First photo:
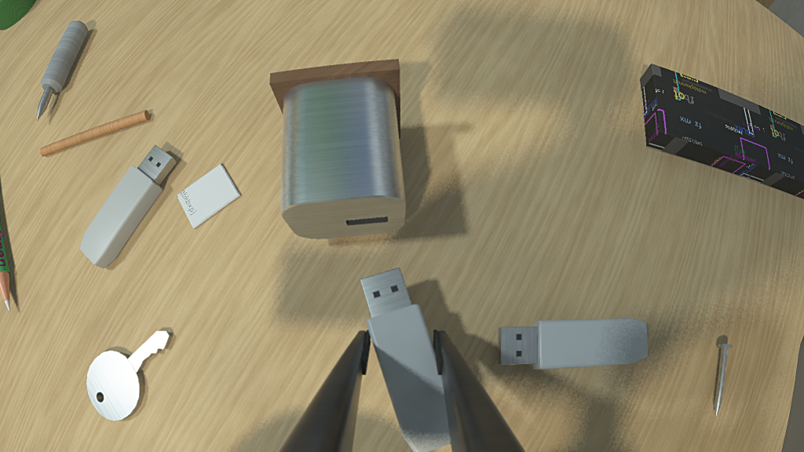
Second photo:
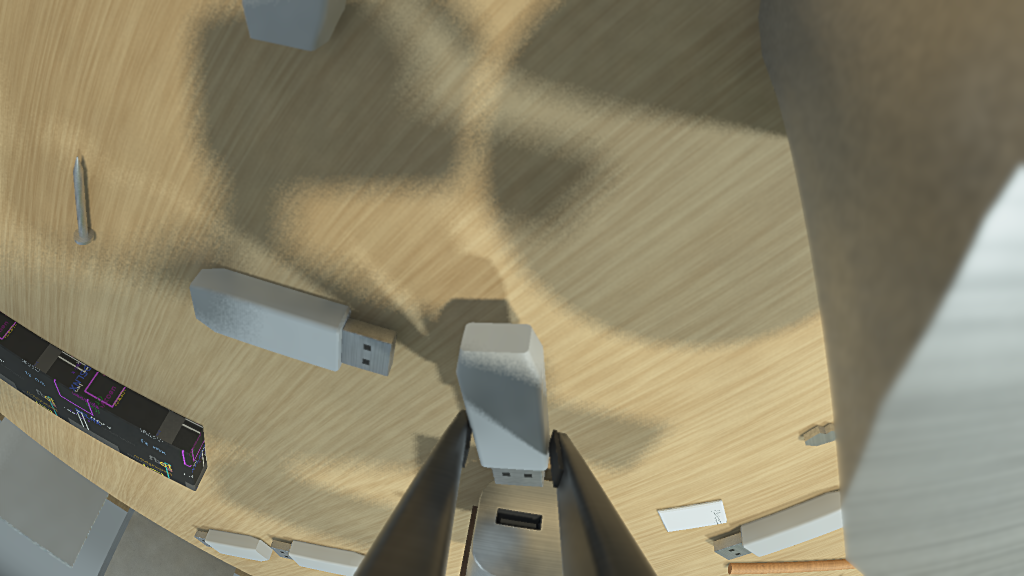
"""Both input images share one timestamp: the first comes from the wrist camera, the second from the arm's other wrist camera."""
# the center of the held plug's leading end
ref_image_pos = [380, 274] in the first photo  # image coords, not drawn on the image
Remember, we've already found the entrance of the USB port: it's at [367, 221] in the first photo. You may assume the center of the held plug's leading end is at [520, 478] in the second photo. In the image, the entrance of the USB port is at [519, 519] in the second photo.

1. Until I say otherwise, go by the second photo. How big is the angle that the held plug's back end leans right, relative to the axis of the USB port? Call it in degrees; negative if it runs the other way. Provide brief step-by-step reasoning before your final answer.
Tip at [520, 478]
50 mm back along its center line: [497, 344]
If it were straight, that would be at [557, 344]
The difference has a component of 57.2 px left
At about 5.53 px/mm, that's 57.2 / 5.53 = 10.3 mm
Its back end leans asin(10.3 / 50) = 12° that way, so its tip points right
Answer: -12
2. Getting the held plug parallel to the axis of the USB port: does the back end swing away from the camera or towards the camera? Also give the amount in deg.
4° away
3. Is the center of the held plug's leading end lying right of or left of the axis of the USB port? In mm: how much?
2.9 mm left
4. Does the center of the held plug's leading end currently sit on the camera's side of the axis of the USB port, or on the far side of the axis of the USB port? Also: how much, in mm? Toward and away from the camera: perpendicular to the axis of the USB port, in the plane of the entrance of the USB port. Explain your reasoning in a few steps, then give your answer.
The second photo: tip at [520, 478], USB port at [519, 519]
The first photo: tip at [380, 274], USB port at [367, 221]
Let g be the gap along the axis, d the offset away from the second photo's camera, and s the offset to the right in the second photo
s ≈ -2.9 mm
In the second photo it looks 10.1 mm out along the axis: 0.43 g + 0.9 d + 0.02 s = 10.1
In the first photo it looks 15.9 mm out along the axis: 0.94 g + 0.34 d - 0.03 s = 15.9
Solving: g = 15.4 mm, d = 3.9 mm
Answer: 3.9 mm to the far side
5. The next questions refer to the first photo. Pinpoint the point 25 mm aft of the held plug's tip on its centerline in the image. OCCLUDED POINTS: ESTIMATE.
[406, 356]
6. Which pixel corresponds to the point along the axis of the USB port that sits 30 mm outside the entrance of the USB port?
[375, 323]
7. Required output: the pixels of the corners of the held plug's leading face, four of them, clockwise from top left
[359, 279], [399, 266], [399, 270], [361, 282]
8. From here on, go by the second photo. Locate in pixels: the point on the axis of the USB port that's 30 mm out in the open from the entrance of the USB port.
[537, 464]
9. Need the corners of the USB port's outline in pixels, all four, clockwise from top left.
[497, 507], [542, 515], [540, 530], [495, 523]
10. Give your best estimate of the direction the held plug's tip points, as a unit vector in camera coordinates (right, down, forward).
[0.09, 0.74, 0.66]
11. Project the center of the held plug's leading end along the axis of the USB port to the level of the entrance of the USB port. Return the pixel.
[512, 504]
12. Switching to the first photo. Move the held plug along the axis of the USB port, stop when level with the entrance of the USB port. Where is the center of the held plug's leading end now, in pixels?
[375, 224]
